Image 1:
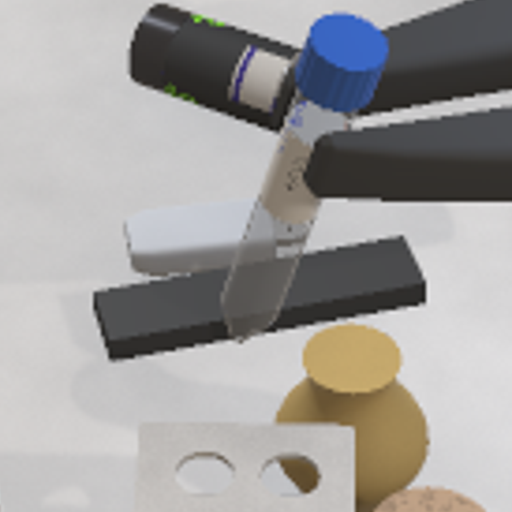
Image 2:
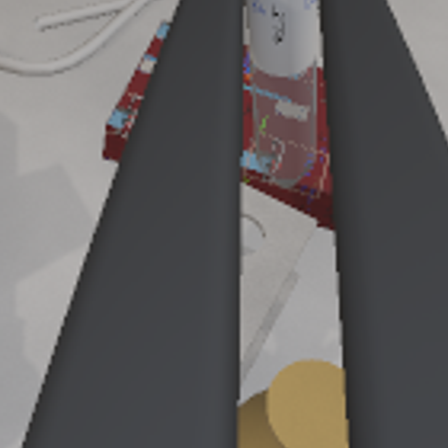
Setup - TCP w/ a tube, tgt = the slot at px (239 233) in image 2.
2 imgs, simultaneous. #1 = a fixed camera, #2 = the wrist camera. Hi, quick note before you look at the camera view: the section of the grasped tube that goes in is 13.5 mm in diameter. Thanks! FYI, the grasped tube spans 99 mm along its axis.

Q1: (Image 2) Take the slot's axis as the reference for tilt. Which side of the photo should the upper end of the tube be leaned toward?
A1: The right.

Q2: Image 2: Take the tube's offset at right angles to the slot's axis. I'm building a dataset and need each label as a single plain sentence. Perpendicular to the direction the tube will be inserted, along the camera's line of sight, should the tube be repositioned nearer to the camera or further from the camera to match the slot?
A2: It should be repositioned further from the camera.

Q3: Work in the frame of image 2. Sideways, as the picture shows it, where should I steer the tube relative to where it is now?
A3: Further left

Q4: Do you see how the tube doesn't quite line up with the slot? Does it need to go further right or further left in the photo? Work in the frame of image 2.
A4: It needs to go further left.

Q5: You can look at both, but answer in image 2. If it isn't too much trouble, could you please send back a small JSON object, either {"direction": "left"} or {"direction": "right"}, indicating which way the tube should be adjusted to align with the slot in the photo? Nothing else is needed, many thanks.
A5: {"direction": "left"}

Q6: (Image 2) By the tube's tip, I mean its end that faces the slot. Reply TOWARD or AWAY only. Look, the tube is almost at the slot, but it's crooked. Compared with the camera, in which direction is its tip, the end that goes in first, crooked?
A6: AWAY

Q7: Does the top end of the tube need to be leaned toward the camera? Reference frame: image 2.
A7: No
